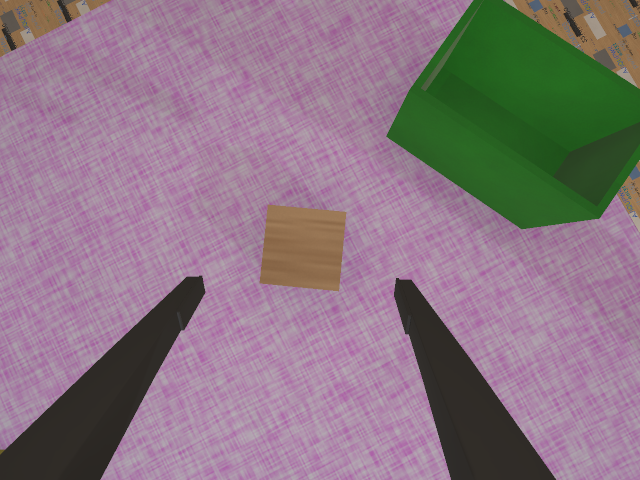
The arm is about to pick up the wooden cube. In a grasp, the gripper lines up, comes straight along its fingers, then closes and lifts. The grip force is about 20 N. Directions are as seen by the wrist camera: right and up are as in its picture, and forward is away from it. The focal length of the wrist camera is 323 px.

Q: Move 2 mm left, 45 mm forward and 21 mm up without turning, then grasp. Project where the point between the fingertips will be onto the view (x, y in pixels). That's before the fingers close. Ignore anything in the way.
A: [300, 231]

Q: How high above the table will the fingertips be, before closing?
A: 46 mm

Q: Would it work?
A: No.
